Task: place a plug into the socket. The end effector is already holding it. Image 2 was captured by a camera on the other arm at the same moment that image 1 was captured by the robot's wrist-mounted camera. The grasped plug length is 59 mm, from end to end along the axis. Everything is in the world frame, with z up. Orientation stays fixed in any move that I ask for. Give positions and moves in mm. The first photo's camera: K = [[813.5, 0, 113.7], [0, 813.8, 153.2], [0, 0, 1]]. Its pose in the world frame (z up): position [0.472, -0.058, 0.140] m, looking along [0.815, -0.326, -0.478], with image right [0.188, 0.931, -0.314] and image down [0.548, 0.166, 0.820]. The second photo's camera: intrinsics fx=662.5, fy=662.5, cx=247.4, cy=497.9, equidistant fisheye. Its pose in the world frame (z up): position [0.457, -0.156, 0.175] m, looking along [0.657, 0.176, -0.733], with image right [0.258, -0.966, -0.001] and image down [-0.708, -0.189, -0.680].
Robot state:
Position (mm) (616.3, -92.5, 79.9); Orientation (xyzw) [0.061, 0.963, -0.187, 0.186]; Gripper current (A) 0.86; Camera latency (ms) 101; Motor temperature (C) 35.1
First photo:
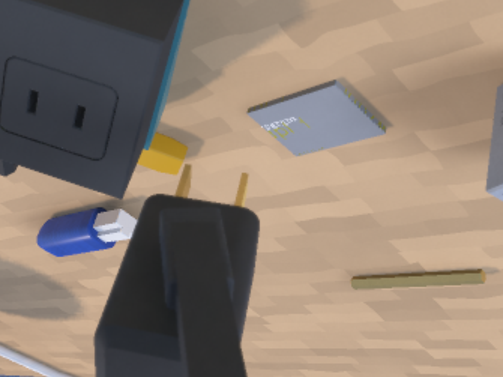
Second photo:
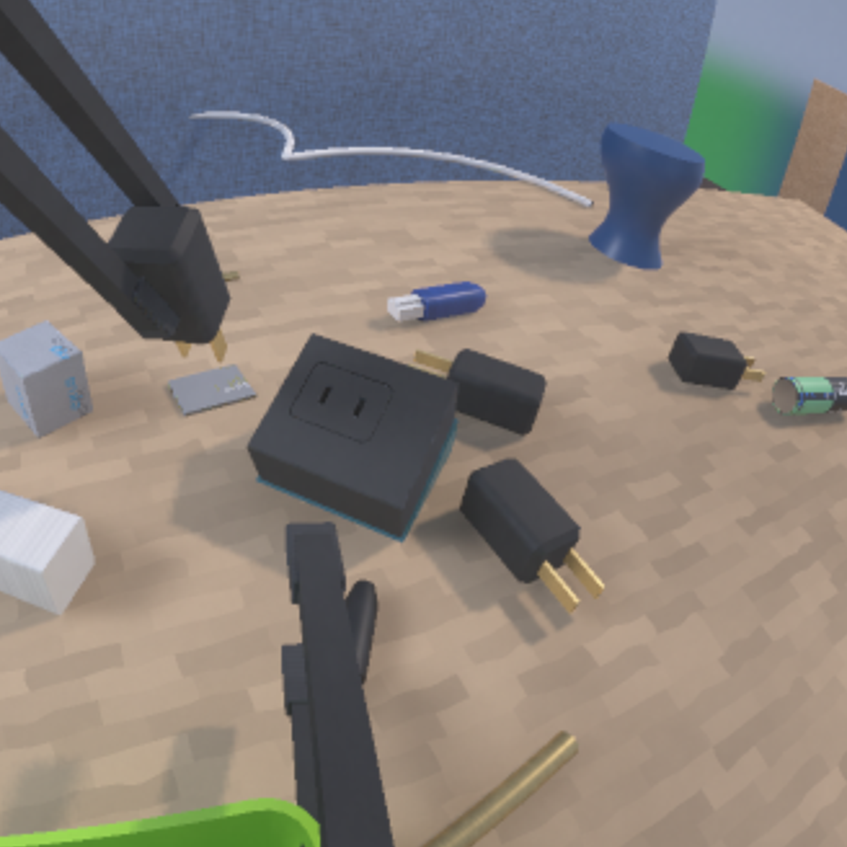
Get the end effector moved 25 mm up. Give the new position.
(616.3, -92.5, 104.9)
